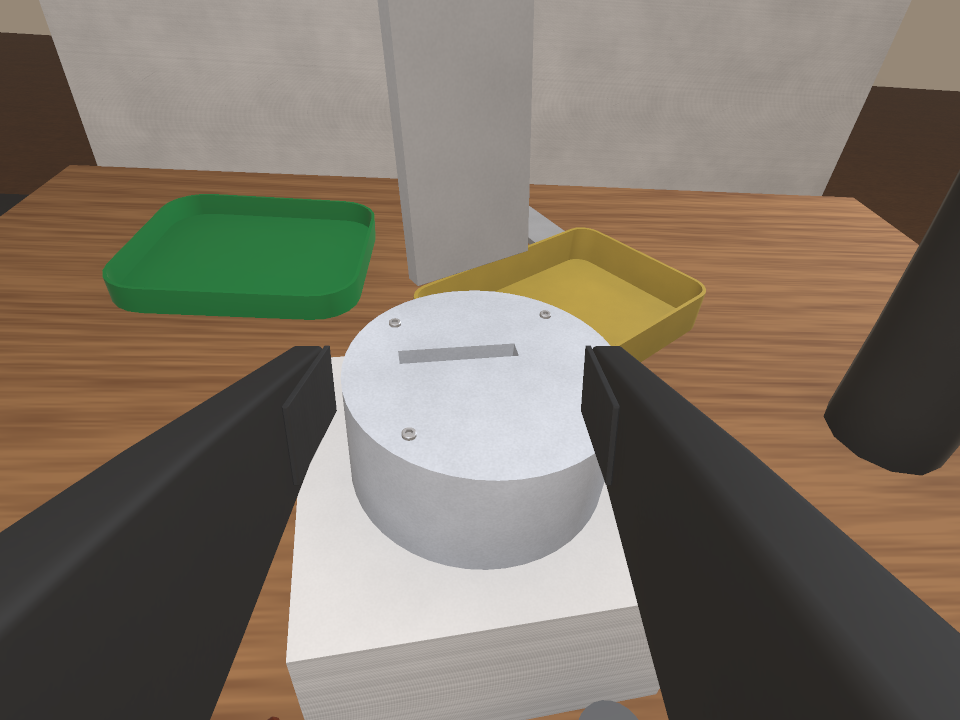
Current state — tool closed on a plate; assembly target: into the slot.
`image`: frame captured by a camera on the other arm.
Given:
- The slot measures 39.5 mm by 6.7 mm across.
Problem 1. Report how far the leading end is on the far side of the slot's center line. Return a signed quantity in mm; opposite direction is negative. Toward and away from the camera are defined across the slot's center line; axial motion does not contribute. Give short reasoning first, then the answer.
Leading end at (470, 264), slot at (458, 353)
Gap along the axis ≈ 32.6 mm
Pushed straight in, it lands at (465, 350)
Its miss has a component of 3.7 px further from the camera
Scale that way ≈ 1.87 px/mm
Offset = 3.7 / 1.87 = 2.0 mm
Answer: 2.0
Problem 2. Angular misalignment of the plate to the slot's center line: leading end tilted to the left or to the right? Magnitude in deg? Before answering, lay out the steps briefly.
Leading end at (470, 264)
50 mm back along its center line: (463, 82)
If it were straight, that would be at (482, 85)
The difference has a component of 19.0 px to the left
At about 4.08 px/mm, that's 19.0 / 4.08 = 4.7 mm
Its tail end leans asin(4.7 / 50) = 5° that way, so its leading end points to the right
Answer: 5 degrees right
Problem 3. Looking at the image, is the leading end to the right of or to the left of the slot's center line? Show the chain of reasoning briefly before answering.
Leading end at (470, 264), slot at (458, 353)
Gap along the axis ≈ 32.6 mm
Pushed straight in, it lands at (465, 350)
Its miss has a component of 6.2 px to the right
Scale that way ≈ 3.01 px/mm
Offset = 6.2 / 3.01 = 2.1 mm
Answer: right
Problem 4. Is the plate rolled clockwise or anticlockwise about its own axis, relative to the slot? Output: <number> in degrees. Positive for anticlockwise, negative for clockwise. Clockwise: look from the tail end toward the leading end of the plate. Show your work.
Across its leading end, its midline runs from (413, 282) to (522, 247)
Matched to the slot, that would run from (406, 271) to (532, 257)
So it's rolled about 22° anticlockwise
Answer: 22
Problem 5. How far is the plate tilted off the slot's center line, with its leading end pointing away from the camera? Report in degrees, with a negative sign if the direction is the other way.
-2
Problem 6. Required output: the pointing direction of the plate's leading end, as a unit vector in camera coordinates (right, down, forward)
[0.02, 0.80, 0.59]
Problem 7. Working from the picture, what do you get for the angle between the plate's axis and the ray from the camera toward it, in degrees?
62
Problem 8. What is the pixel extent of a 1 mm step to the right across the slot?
3.0
